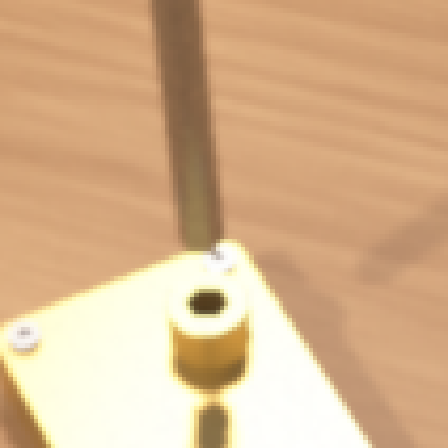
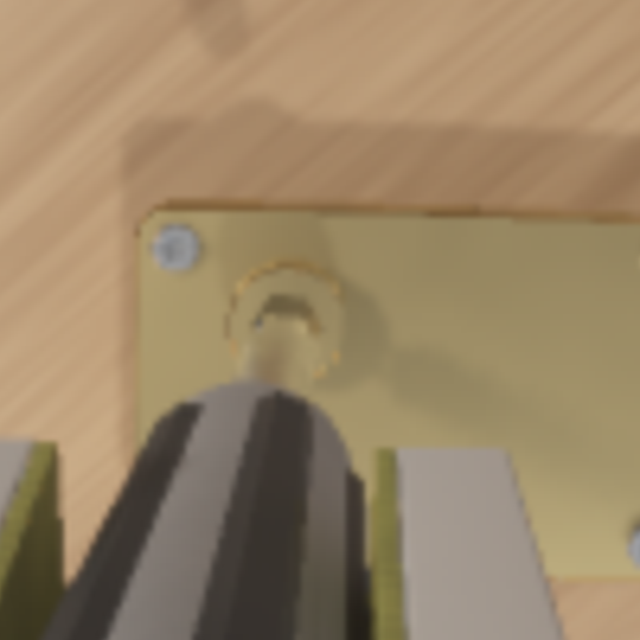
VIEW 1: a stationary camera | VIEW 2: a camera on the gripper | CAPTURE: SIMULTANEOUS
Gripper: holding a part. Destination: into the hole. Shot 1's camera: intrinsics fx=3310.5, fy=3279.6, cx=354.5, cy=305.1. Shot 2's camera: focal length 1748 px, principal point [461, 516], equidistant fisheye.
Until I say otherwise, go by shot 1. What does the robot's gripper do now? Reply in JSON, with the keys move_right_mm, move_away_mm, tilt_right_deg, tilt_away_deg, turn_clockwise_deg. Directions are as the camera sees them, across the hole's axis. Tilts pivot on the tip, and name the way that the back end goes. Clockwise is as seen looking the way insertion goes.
{"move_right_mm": -0.2, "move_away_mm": -0.1, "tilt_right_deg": 0, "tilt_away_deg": 0, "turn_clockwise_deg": 0}
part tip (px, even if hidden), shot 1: [202, 242]
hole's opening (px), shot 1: [207, 302]
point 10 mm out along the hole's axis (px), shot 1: [203, 265]
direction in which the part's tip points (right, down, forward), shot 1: [0.04, 0.64, 0.76]
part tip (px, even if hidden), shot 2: [282, 344]
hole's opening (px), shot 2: [286, 326]
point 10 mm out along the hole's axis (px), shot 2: [283, 338]
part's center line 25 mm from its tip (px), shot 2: [272, 383]
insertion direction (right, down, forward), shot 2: [-0.06, -0.25, 0.97]
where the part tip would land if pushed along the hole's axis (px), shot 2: [286, 324]
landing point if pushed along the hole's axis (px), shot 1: [208, 302]
